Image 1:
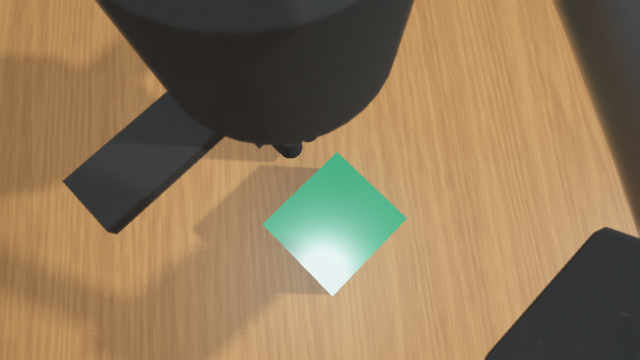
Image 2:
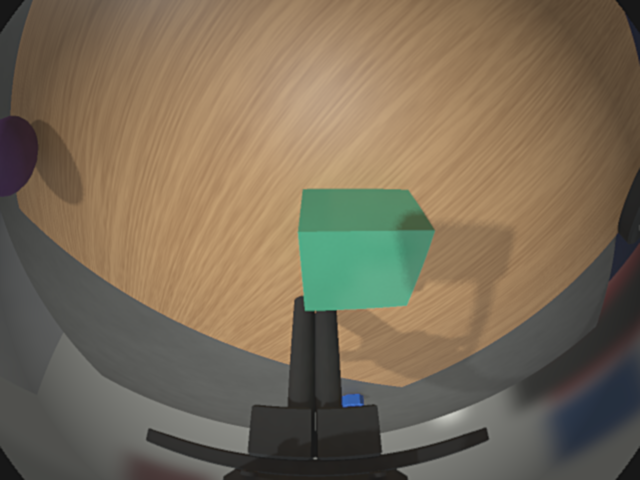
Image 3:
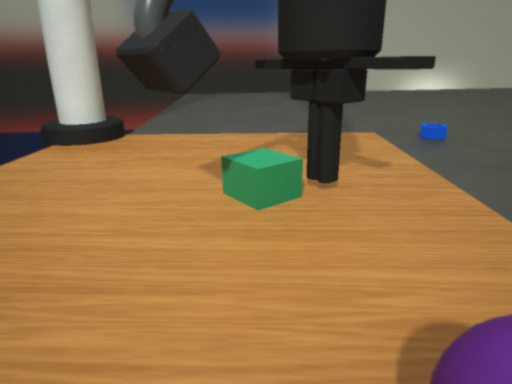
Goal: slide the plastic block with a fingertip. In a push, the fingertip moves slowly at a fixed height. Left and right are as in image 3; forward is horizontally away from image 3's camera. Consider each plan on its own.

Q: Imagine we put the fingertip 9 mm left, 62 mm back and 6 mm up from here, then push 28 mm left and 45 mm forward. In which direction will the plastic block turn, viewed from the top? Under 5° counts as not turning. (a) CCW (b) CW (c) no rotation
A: c

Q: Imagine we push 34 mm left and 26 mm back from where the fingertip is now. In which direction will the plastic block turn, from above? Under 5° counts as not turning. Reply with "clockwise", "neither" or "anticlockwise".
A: clockwise

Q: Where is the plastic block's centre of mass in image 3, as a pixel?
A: [261, 176]

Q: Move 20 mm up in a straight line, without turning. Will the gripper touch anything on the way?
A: No.

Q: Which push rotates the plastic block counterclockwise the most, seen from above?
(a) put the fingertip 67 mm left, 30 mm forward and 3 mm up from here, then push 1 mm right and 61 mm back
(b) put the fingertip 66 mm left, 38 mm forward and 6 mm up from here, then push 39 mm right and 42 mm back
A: (a)

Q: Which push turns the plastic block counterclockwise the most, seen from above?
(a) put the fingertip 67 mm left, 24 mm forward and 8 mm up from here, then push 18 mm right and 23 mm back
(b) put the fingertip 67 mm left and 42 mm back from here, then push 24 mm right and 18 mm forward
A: (b)

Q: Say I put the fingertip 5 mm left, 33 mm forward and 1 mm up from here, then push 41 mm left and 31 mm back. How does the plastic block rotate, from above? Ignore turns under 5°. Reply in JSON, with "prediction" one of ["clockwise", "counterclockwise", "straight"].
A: {"prediction": "counterclockwise"}

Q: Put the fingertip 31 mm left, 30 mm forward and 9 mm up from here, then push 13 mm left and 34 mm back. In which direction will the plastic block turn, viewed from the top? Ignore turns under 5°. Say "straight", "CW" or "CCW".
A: CCW
